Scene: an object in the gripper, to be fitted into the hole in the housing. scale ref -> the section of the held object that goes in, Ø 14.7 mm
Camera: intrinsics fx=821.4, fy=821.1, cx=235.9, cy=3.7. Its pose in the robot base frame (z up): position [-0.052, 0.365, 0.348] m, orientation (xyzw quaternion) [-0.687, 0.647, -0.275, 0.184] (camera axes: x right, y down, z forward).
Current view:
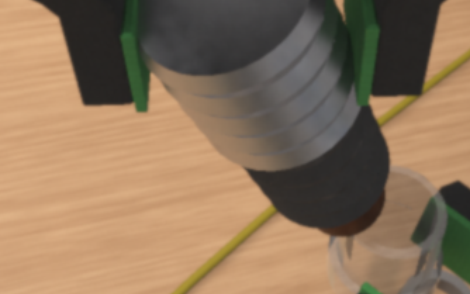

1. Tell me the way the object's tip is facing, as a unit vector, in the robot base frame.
[0.04, -0.46, -0.89]
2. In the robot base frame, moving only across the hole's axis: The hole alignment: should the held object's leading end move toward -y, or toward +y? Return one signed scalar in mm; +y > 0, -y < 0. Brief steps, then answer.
Move to the right ≈ 8.8 mm, along [-0.23, -0.95, 0.19]
Move away from the viewer ≈ 2.9 mm, along [0.97, -0.25, -0.05]
y: 8.8 × -0.95 + 2.9 × -0.25 = -9.1 mm
So: -9.1
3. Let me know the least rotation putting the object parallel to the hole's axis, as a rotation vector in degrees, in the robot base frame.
[17, 7, -3]
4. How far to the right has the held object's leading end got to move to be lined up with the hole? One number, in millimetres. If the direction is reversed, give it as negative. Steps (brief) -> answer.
Tip at (344, 197), hole at (393, 208)
Gap along the axis ≈ 5.2 mm
Pushed straight in, it lands at (342, 212)
Its miss has a component of 50.0 px to the left
Scale that way ≈ 5.68 px/mm
Offset = 50.0 / 5.68 = 8.8 mm
So: 8.8
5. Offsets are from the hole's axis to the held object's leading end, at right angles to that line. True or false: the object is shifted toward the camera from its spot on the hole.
True
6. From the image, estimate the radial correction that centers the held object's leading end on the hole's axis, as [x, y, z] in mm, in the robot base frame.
[0.7, -9.1, 1.5]
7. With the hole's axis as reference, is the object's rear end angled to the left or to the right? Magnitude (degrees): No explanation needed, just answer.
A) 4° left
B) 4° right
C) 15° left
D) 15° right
C
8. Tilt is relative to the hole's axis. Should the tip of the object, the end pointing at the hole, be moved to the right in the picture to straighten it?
No
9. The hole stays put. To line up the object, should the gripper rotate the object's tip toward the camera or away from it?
Rotate the tip 12° toward the camera.
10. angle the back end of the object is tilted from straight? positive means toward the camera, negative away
+12°
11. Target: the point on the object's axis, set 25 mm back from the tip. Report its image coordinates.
(307, 135)
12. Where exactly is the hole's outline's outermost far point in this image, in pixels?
(398, 172)
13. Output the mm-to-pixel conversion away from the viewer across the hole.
4.9
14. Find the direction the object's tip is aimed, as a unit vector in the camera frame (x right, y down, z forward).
[0.33, 0.55, 0.77]
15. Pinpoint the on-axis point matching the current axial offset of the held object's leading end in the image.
(397, 193)
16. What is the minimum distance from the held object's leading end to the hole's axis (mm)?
9.3 mm
